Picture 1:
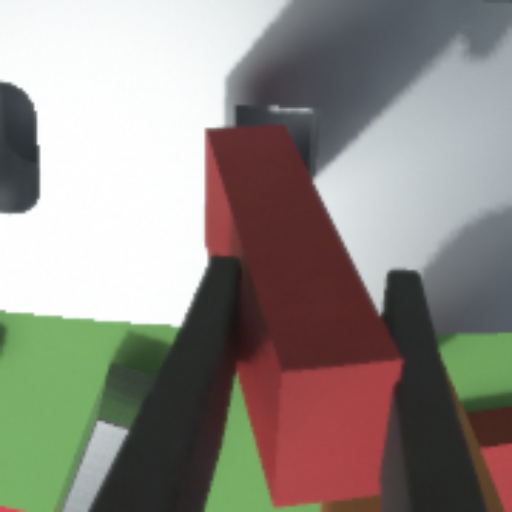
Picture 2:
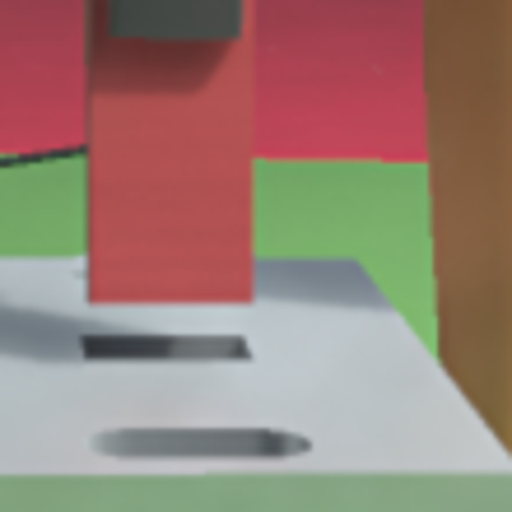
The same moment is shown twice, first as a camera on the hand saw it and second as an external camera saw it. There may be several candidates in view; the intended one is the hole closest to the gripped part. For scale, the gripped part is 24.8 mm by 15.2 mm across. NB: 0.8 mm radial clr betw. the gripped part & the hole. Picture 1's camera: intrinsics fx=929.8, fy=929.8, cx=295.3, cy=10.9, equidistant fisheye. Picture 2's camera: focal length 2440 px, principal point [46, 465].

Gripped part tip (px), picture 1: [243, 184]
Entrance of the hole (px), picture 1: [274, 167]
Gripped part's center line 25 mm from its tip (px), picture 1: [267, 252]
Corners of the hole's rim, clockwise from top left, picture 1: [234, 105], [320, 109], [311, 224], [231, 221]
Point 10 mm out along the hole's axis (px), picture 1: [273, 190]
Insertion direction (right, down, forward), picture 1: [-0.01, -0.30, 0.95]
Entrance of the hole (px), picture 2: [165, 347]
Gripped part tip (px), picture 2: [168, 303]
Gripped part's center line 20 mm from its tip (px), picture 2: [168, 173]
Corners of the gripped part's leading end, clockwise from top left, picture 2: [85, 302], [242, 301], [254, 303], [90, 304]
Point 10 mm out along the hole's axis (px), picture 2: [166, 285]
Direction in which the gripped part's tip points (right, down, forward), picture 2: [0.01, 1.00, 0.09]
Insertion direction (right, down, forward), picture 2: [-0.01, 0.96, 0.28]
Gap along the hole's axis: 8 mm
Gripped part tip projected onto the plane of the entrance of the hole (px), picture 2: [167, 356]
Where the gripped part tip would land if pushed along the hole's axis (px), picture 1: [244, 164]
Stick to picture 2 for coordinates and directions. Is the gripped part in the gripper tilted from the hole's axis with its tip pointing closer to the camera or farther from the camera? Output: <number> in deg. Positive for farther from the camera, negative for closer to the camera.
-11
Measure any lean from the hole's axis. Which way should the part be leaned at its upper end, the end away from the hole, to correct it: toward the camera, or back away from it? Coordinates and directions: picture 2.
Toward the camera
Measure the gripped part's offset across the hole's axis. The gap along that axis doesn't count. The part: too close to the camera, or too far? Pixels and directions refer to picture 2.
Too close
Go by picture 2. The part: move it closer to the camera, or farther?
Farther
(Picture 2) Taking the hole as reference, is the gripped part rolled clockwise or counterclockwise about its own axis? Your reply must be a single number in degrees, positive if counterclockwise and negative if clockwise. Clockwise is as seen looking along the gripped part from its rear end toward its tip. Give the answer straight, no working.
0
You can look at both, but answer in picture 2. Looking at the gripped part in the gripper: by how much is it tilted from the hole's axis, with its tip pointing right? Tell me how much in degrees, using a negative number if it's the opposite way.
+1
